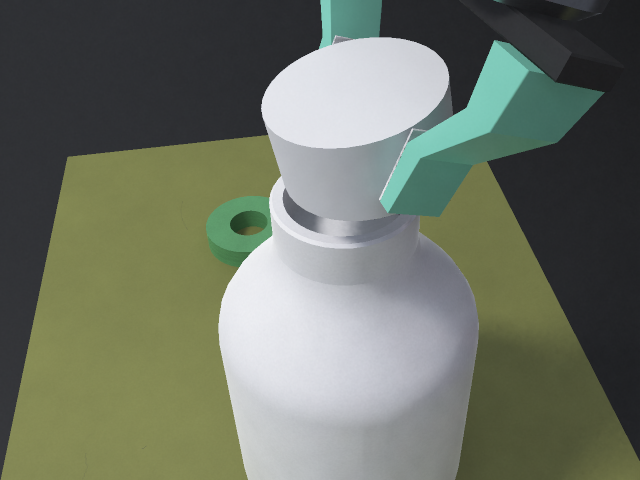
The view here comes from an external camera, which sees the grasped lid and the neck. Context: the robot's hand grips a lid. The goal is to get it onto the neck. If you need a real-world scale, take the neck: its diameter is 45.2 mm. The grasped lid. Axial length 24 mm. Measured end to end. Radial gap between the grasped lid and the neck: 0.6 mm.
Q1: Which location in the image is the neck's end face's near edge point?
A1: (344, 243)
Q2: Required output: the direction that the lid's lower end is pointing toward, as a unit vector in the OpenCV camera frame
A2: [0.21, 0.70, 0.69]
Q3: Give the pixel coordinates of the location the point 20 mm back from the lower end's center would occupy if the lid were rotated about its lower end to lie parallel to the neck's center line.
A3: (368, 99)
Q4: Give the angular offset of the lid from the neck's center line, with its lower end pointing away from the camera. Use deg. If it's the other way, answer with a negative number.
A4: 3
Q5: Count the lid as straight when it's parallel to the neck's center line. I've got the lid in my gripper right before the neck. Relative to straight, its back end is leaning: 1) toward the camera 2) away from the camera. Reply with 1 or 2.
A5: 1
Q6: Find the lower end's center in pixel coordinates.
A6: (368, 160)
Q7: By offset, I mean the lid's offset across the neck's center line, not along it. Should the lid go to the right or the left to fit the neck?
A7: It should go to the left.
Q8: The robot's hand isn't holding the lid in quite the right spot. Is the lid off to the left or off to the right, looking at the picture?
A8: It's off to the right.
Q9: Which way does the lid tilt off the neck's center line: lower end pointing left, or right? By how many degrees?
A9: right, 9°
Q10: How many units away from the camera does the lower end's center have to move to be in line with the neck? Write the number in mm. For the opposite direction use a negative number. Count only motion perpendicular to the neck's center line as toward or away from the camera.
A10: 3
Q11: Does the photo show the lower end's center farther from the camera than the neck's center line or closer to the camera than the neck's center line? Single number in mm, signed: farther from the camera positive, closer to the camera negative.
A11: -3
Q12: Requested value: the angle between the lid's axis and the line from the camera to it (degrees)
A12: 52°
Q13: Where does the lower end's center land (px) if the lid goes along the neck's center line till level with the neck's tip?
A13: (368, 201)
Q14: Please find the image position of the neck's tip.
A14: (344, 194)
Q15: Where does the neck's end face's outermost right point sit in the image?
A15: (417, 193)
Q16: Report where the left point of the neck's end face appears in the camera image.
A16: (272, 195)
